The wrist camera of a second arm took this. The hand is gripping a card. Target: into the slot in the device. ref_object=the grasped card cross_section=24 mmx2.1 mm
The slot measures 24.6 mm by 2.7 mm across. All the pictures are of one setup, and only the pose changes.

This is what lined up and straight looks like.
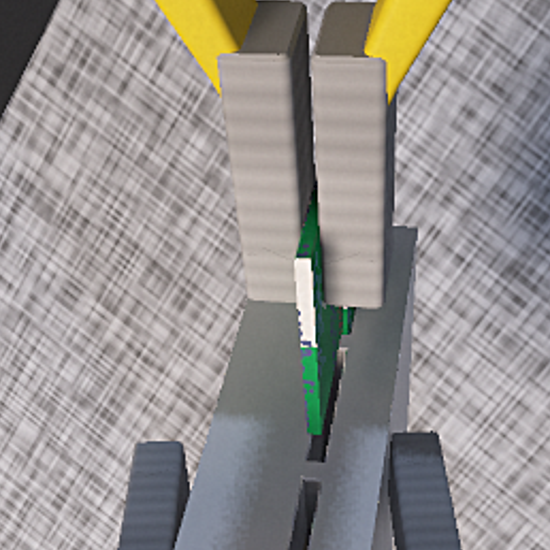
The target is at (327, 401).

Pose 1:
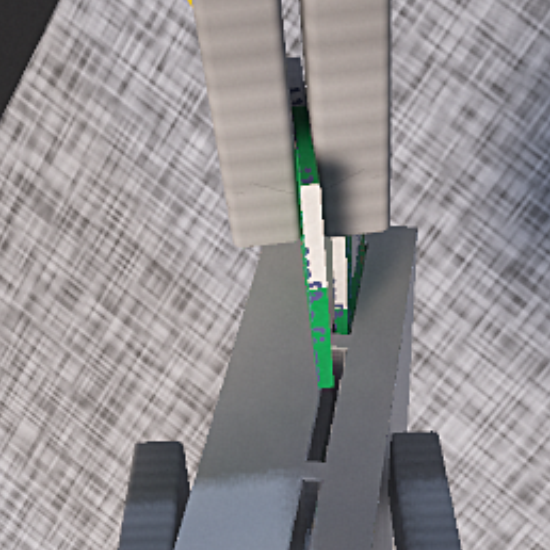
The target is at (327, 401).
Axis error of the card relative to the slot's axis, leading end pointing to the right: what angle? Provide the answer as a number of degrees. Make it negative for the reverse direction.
+1.1

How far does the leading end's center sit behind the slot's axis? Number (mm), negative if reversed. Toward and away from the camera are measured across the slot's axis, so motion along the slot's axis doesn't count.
-4.8

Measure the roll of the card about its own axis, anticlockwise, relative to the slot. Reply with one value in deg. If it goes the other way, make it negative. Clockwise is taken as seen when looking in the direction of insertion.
+14.0

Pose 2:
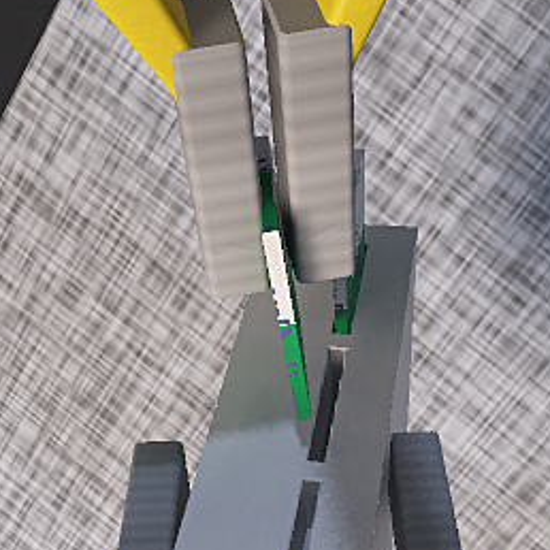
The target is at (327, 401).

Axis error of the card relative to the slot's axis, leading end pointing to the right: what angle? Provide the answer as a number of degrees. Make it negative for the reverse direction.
+4.4

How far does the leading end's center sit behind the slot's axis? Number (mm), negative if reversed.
+1.6

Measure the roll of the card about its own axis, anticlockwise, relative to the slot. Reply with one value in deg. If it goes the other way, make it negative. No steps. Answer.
+13.9

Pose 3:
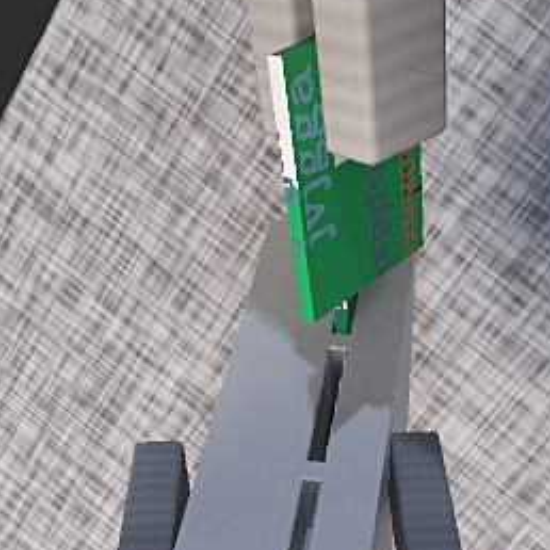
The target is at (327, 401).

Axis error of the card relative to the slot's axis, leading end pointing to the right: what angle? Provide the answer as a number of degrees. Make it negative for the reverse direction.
+3.7

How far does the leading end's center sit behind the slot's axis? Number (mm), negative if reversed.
-3.3

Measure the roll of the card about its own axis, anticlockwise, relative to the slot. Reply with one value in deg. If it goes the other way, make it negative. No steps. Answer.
-30.7

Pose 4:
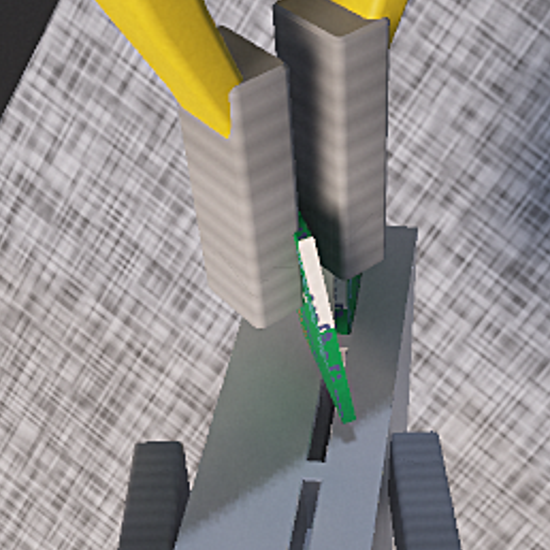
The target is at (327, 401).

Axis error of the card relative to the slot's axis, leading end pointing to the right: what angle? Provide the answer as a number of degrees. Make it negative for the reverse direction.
+9.0

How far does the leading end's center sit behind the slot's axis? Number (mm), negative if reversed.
+1.8

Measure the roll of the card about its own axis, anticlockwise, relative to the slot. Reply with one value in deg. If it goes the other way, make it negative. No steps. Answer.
+24.5

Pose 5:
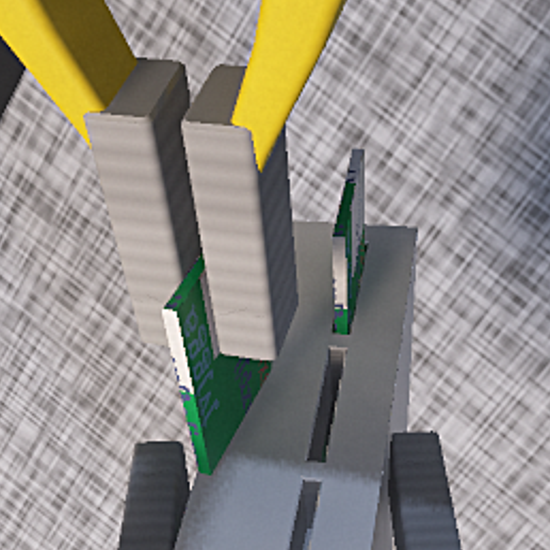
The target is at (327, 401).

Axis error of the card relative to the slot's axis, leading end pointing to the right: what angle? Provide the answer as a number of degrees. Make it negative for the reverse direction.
0.0

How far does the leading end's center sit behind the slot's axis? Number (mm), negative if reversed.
-3.0

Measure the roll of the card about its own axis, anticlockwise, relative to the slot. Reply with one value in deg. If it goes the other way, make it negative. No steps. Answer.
-12.3

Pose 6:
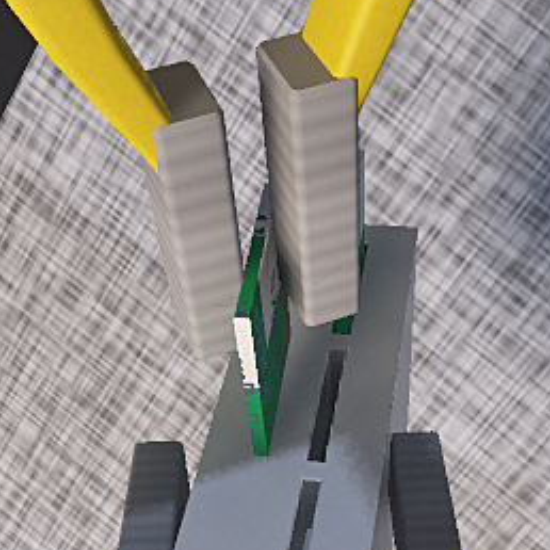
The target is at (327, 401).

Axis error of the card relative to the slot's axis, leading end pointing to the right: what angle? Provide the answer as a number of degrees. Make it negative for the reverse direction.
-0.4

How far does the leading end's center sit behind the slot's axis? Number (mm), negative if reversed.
+1.1

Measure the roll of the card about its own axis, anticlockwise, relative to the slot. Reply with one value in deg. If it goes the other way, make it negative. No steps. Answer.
+0.7

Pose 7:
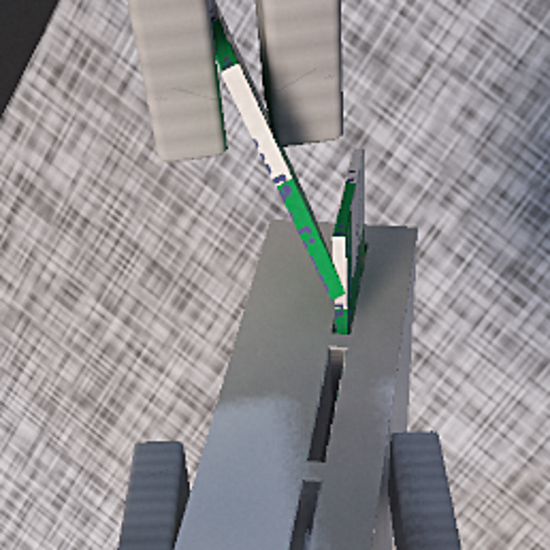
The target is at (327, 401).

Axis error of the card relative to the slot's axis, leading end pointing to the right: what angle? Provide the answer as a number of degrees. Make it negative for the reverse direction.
+19.5

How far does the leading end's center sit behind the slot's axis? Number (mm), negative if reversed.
+2.1

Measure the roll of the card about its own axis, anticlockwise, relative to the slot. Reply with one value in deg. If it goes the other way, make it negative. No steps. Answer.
+21.8
